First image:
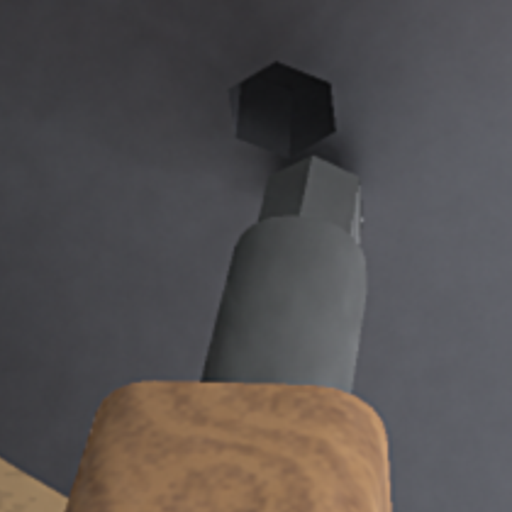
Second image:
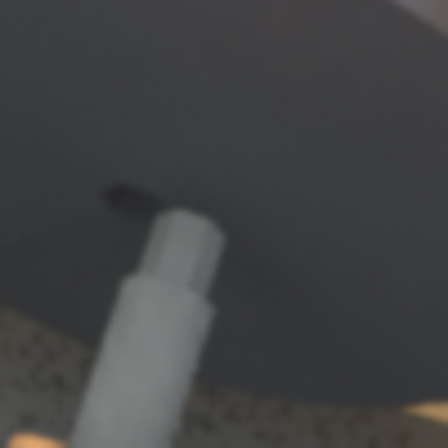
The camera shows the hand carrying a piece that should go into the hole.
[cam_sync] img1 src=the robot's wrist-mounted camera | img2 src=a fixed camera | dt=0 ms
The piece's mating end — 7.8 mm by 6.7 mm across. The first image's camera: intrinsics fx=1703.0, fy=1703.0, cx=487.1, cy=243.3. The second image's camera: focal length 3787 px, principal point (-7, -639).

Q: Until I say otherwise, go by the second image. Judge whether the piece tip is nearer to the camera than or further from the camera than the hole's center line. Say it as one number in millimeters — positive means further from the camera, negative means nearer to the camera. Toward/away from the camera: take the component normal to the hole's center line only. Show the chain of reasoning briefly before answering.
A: The second image: tip at (191, 225), hole at (135, 205)
The first image: tip at (316, 195), hole at (282, 110)
Let g be the gap along the axis, d the offset away from the second image's camera, and s the offset to the right in the second image
s ≈ 6.6 mm
In the second image it looks -0.2 mm out along the axis: 0.88 g + 0.48 d = -0.2
In the first image it looks 2.9 mm across the axis (right is positive): -1.0 d + 0.04 s = 2.9
Solving: g = 1.2 mm, d = -2.6 mm
So: -2.6
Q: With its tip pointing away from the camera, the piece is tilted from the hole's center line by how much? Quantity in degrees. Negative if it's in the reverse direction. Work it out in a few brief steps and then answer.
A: Tip at (191, 225)
20 mm back along its center line: (137, 389)
If it were straight, that would be at (137, 381)
The difference has a component of 8.9 px further from the camera
At about 4.19 px/mm, that's 8.9 / 4.19 = 2.1 mm
Its back end leans asin(2.1 / 20) = 6° that way, so its tip points nearer to the camera
So: -6
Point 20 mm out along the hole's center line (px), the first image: (272, 287)
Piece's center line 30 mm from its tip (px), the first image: (255, 496)
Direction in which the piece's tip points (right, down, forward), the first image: [0.05, -0.63, 0.78]
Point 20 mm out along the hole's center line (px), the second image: (80, 359)
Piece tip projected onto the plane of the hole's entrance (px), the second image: (194, 215)
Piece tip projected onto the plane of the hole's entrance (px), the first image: (316, 185)
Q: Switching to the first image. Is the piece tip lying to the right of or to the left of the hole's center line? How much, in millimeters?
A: Right, 2.7 mm
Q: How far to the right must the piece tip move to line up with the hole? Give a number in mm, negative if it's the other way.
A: -2.7
